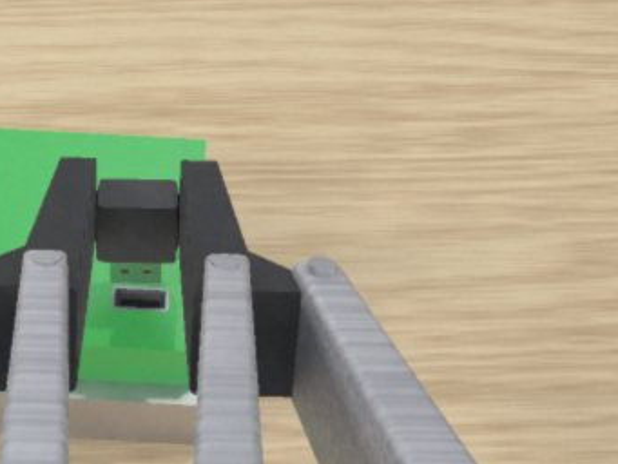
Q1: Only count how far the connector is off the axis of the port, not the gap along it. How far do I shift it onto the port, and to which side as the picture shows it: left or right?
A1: 1.2 mm to the right

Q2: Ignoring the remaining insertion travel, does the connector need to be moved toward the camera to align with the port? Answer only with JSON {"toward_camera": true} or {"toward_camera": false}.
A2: {"toward_camera": true}

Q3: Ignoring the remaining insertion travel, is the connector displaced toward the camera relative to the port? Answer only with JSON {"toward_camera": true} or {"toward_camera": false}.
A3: {"toward_camera": false}
